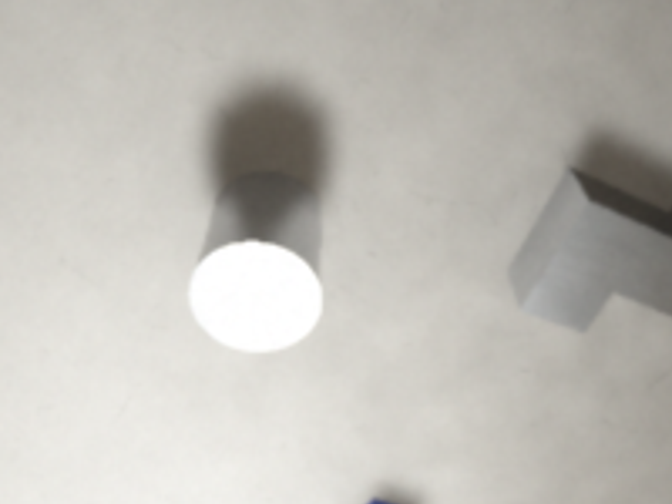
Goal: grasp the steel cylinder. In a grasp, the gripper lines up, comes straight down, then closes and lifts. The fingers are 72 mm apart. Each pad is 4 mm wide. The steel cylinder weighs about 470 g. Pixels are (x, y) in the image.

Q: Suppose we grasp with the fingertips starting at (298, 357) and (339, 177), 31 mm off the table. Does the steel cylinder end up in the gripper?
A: No
